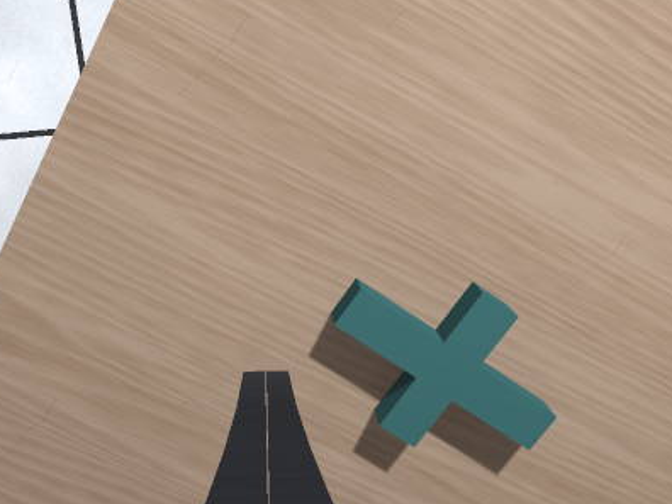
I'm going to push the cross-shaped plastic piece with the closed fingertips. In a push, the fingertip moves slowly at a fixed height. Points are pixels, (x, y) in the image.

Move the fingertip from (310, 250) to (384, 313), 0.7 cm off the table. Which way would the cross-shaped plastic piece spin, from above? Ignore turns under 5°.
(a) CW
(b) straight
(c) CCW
b
